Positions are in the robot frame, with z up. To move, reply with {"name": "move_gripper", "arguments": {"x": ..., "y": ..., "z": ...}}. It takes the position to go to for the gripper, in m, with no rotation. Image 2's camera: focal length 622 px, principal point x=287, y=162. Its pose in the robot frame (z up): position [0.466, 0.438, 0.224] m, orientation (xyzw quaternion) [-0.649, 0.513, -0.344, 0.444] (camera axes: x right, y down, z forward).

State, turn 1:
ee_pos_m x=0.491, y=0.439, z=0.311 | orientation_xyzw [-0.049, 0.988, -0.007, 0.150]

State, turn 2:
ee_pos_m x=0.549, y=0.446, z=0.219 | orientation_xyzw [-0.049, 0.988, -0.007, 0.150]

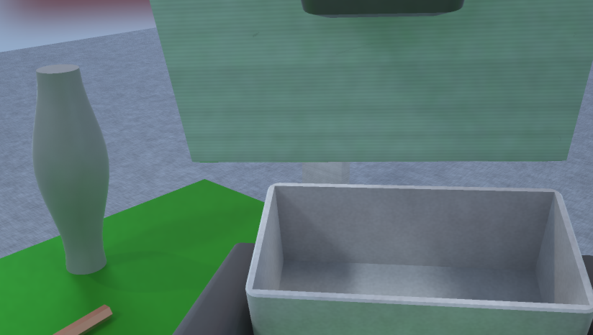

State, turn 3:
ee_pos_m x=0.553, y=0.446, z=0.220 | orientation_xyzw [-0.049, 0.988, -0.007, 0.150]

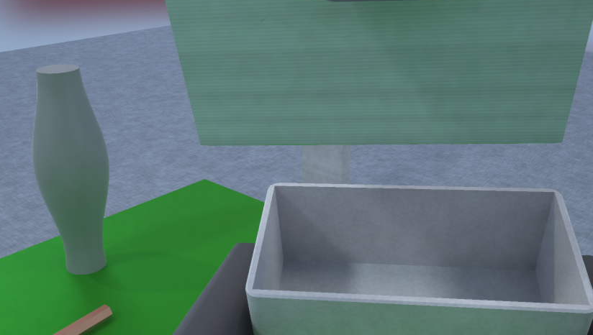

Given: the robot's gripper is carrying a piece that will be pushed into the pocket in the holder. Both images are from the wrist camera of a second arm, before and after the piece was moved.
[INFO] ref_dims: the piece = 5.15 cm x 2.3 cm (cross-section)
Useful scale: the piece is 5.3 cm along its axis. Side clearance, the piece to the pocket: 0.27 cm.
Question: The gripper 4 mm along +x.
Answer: {"name": "move_gripper", "arguments": {"x": 0.557, "y": 0.446, "z": 0.220}}

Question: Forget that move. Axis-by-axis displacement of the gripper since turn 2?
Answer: x=0.004, y=0.000, z=0.001

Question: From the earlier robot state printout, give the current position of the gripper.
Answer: x=0.553, y=0.446, z=0.220
